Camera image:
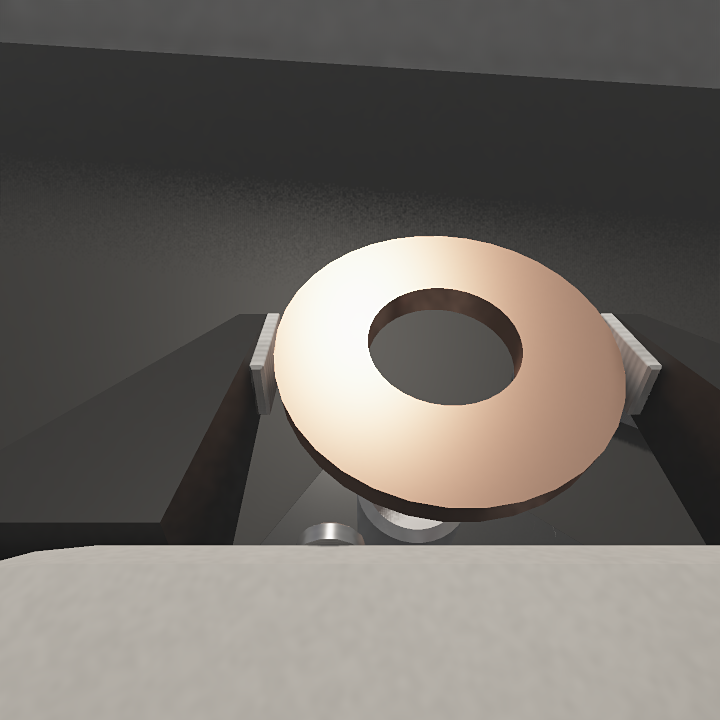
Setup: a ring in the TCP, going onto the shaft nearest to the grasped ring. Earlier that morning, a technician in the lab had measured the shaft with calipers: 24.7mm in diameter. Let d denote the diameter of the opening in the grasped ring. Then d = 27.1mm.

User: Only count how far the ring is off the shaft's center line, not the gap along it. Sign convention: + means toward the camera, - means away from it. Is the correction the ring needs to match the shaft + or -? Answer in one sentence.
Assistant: The correction is +.

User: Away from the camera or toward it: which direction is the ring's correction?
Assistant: Toward the camera.

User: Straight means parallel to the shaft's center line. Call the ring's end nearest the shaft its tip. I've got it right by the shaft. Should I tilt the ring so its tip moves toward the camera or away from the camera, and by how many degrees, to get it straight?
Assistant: Tip toward the camera, 1.7°

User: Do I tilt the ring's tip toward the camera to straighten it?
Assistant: Yes.
